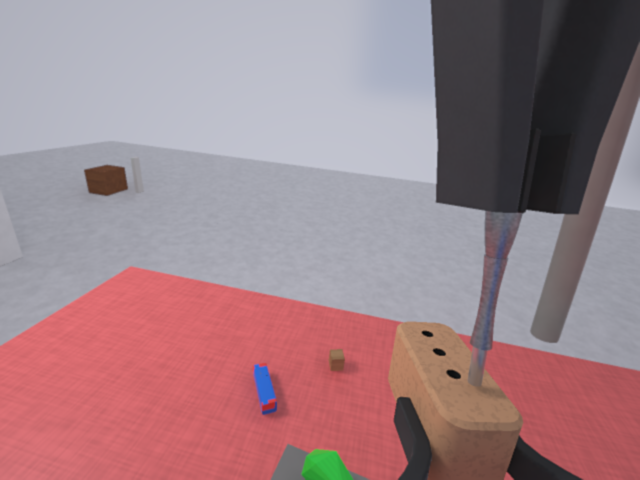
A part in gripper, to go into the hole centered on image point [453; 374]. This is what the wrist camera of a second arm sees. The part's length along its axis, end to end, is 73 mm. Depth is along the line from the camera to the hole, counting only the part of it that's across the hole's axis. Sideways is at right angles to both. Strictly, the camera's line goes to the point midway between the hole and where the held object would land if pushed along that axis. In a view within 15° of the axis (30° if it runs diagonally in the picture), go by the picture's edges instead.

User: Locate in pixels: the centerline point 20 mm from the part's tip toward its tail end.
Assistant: (485,319)
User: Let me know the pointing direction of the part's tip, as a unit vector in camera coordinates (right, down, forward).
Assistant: [-0.05, 0.98, 0.20]
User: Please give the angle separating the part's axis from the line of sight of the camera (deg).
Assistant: 59
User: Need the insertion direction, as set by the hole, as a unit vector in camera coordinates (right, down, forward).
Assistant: [-0.08, 0.95, 0.29]
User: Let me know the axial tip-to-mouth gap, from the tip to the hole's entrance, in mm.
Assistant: 1.8
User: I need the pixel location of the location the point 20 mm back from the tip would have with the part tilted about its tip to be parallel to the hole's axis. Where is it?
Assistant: (490,322)
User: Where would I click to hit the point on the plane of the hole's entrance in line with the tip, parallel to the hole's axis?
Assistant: (473,387)
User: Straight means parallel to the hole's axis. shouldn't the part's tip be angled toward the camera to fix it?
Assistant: no
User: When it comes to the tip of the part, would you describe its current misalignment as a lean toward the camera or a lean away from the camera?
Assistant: Toward
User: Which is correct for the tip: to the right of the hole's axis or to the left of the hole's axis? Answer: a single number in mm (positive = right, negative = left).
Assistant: 5.9
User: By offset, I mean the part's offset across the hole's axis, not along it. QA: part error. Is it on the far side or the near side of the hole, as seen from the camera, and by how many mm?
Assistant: Near side, 2.7 mm
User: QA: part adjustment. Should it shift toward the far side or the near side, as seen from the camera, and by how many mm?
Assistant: Far side, 2.7 mm
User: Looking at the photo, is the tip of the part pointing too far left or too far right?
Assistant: It's pointing too far right.
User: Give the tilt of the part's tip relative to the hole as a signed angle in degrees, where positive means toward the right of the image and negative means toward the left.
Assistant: +4°
